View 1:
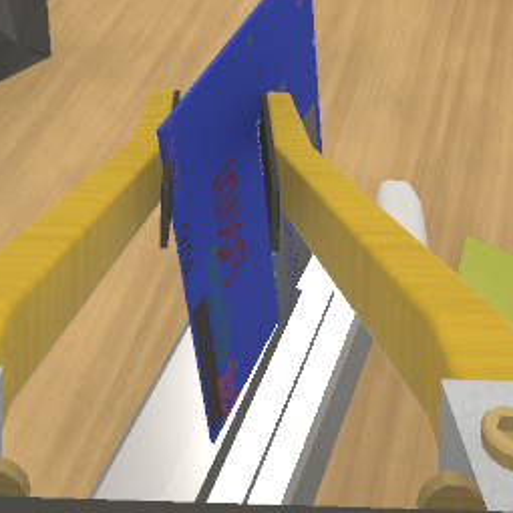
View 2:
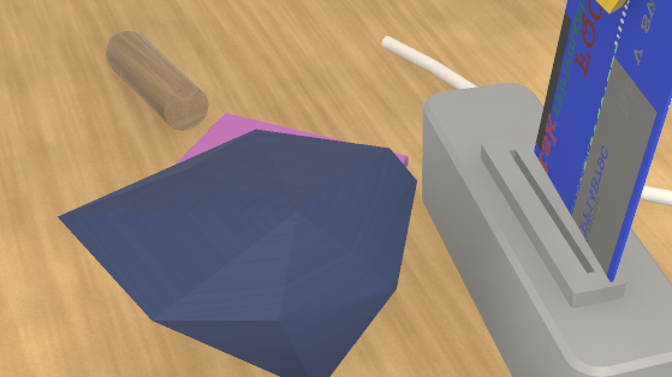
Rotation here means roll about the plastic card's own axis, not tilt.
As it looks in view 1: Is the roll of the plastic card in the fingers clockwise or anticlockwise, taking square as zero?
clockwise
